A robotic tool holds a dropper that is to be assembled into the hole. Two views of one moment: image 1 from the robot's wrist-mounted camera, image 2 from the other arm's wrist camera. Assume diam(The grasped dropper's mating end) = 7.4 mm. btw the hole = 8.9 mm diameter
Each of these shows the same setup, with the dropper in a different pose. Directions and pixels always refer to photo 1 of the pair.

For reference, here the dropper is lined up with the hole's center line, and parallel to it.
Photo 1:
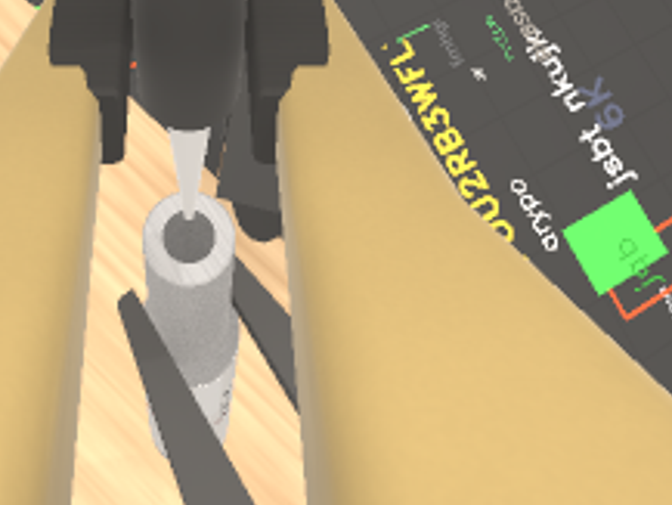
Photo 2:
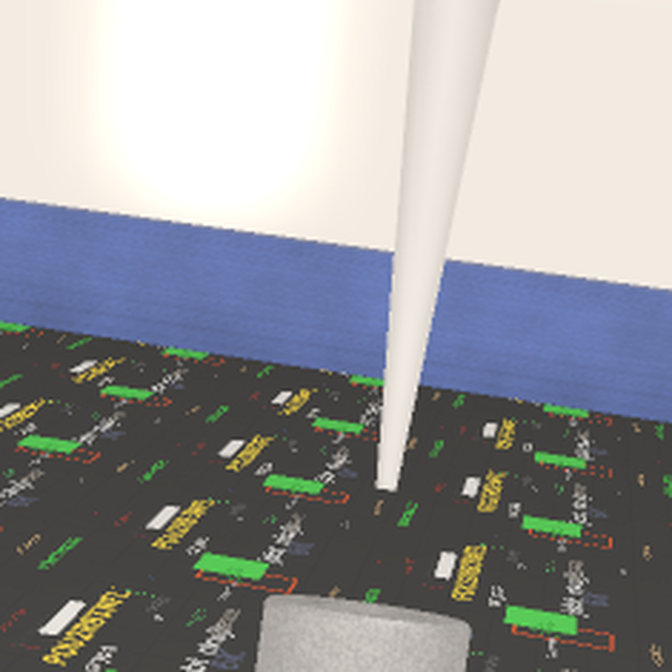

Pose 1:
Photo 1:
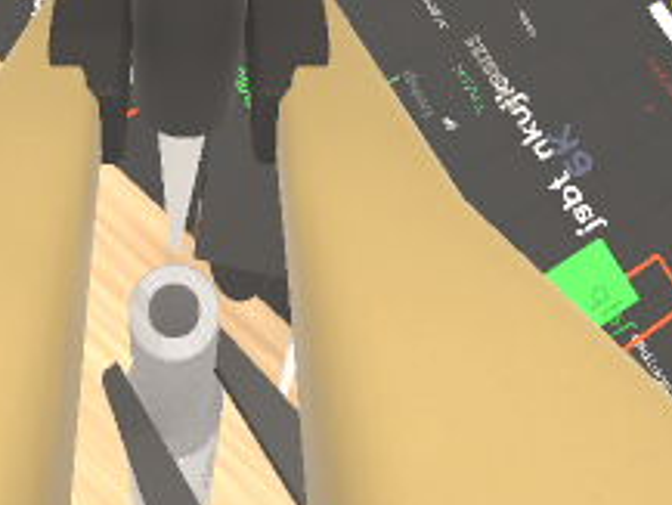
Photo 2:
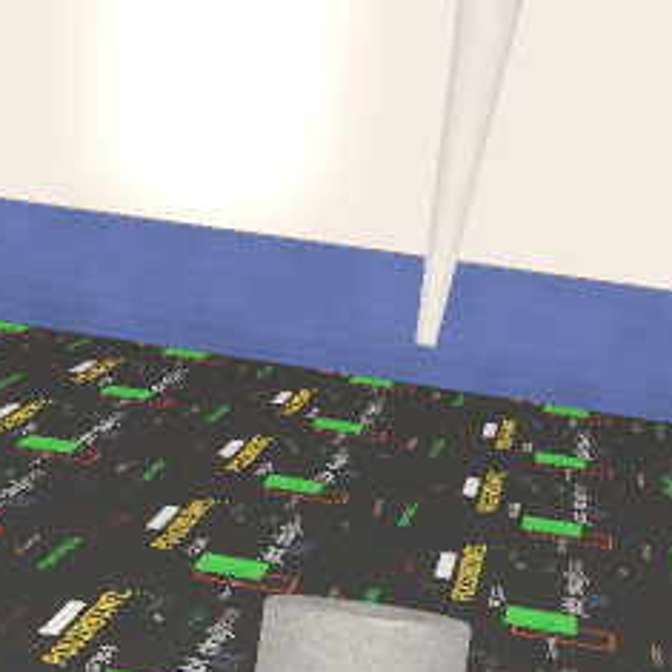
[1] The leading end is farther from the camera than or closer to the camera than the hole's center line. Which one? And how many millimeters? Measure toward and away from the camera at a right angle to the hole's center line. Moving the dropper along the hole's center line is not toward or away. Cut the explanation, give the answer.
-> Farther, 2.5 mm
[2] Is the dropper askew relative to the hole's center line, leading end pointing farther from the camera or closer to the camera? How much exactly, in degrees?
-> Closer, 3 degrees
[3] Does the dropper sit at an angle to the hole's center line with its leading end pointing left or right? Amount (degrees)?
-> Left, 1 degree
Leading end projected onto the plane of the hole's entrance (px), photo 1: [173, 294]
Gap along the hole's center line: 20.2 mm

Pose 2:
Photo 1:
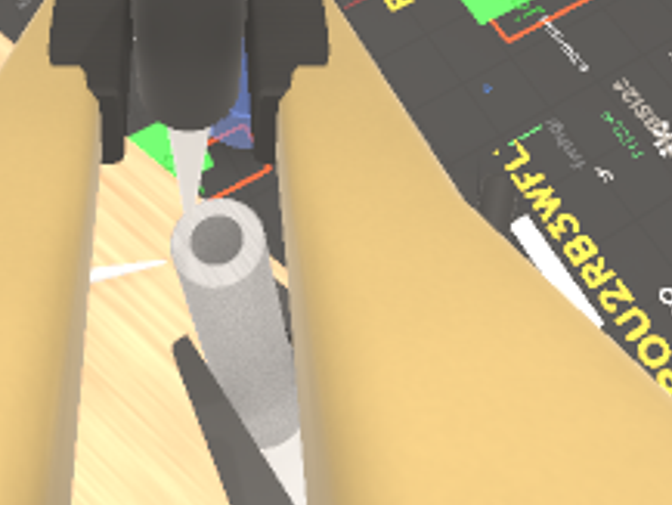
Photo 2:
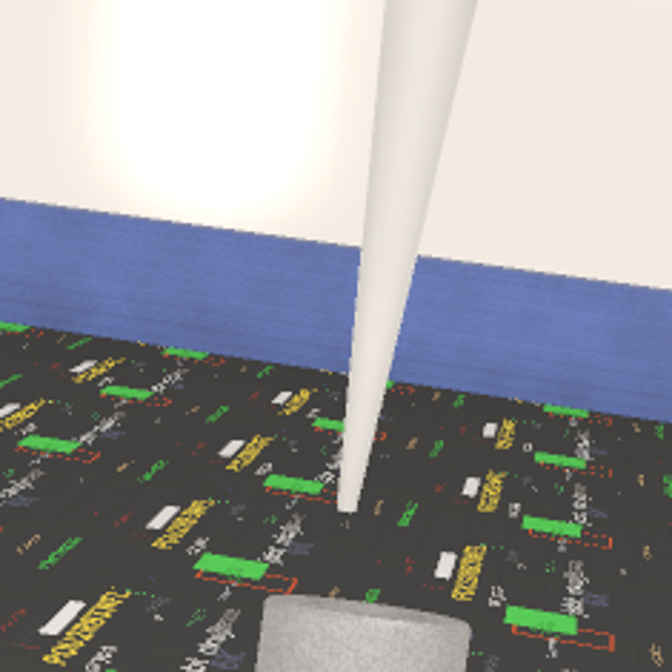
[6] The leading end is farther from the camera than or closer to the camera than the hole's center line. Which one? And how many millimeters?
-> Farther, 1.1 mm
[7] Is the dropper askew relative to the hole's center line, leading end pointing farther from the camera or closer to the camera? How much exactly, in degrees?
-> Farther, 13 degrees
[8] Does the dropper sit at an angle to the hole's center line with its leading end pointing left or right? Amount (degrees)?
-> Left, 6 degrees
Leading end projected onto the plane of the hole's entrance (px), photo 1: [196, 240]
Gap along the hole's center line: 7.2 mm

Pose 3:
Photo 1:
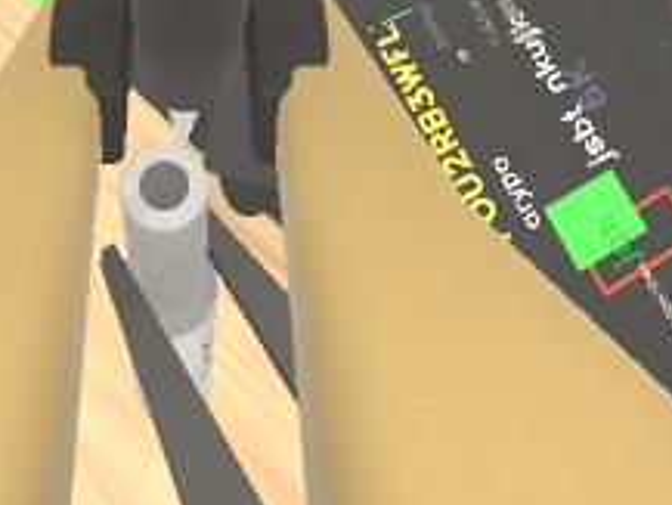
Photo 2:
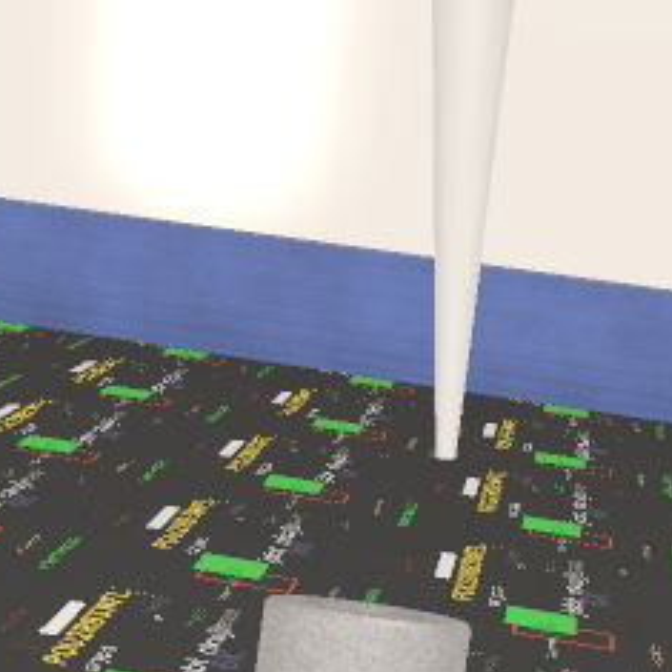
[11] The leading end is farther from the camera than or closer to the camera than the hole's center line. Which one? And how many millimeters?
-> Farther, 2.5 mm
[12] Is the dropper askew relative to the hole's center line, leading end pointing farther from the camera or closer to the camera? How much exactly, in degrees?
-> Farther, 12 degrees
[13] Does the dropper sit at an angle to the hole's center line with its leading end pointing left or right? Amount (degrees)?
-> Left, 1 degree
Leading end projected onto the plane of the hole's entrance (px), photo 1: [182, 170]
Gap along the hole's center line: 12.0 mm

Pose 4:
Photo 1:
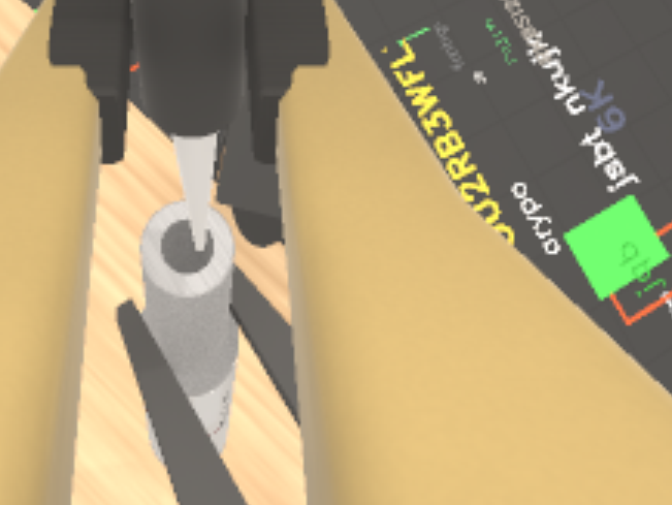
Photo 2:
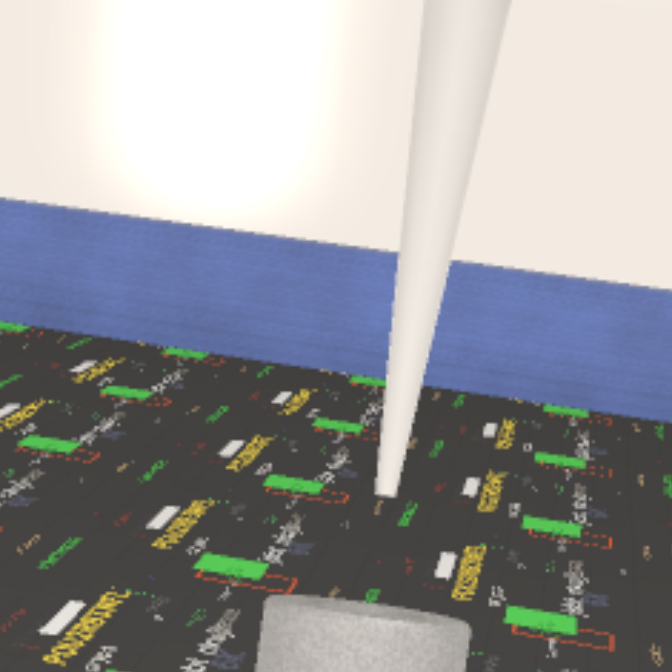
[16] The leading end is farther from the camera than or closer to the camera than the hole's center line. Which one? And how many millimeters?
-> Closer, 3.0 mm
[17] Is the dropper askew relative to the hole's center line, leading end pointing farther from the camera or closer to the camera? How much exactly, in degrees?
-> Closer, 5 degrees
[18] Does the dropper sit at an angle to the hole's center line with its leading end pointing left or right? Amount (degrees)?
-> Right, 2 degrees
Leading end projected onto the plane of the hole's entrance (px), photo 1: [199, 265]
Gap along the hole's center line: 8.6 mm
